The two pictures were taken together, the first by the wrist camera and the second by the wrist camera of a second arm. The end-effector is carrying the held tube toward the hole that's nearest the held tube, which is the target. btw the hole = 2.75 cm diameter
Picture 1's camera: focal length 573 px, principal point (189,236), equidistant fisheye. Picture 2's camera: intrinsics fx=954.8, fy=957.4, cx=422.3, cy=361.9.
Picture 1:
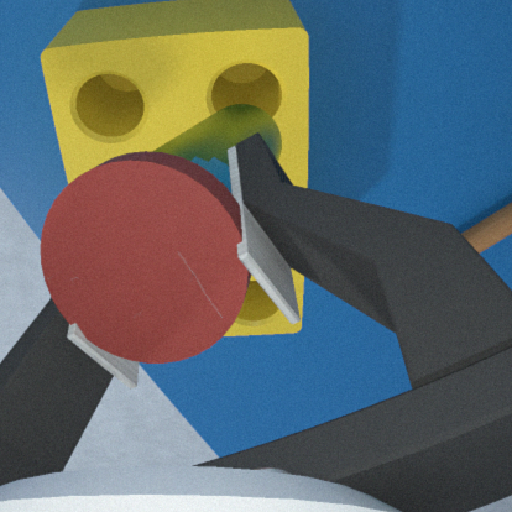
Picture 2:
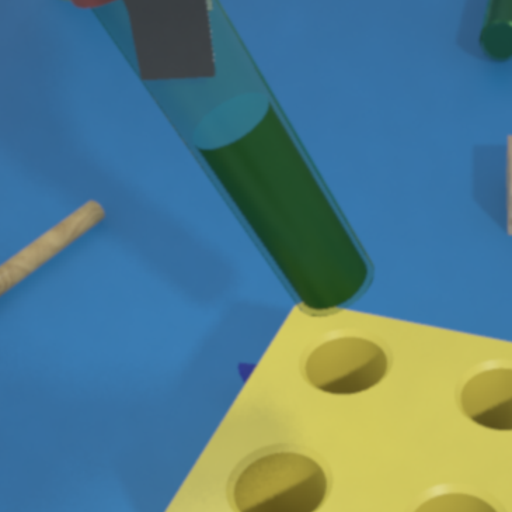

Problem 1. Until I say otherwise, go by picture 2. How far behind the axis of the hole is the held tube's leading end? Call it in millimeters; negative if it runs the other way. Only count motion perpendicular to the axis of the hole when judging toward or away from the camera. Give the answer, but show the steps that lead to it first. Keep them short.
Picture 2: tip at (336,286), hole at (345,360)
Picture 1: tip at (242,142), hole at (247,98)
Let g be the gap along the axis, d the offset away from picture 2's camera, and s the offset to the right in picture 2
s ≈ -0.3 mm
In picture 2 it looks 22.7 mm out along the axis: 0.72 g + 0.69 d = 22.7
In picture 1 it looks -3.4 mm across the axis (right is positive): 0.93 d + 0.37 s = -3.4
Solving: g = 34.9 mm, d = -3.5 mm
Answer: -3.5
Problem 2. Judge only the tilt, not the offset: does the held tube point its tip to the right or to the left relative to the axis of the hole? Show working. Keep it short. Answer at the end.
Tip at (336,286)
50 mm back along its center line: (254,158)
If it were straight, that would be at (319,141)
The difference has a component of 66.5 px to the left
At about 3.76 px/mm, that's 66.5 / 3.76 = 17.7 mm
Its rear end leans asin(17.7 / 50) = 21° that way, so its tip points to the right
Answer: Right
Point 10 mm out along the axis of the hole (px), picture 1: (248,108)
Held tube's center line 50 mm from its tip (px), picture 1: (216,174)
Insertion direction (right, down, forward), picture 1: [0.04, -0.60, 0.80]
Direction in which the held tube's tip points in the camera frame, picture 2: [0.37, 0.63, 0.68]
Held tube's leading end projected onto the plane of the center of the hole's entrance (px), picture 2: (345,367)
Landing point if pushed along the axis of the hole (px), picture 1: (238,101)
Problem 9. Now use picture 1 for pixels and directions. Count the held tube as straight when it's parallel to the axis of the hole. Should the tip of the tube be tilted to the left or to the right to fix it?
The tip should be tilted to the left.
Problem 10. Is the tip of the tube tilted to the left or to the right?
The tip is tilted to the right.
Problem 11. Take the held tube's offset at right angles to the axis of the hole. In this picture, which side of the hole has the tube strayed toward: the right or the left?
It has strayed toward the left.
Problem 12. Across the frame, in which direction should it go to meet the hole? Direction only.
right
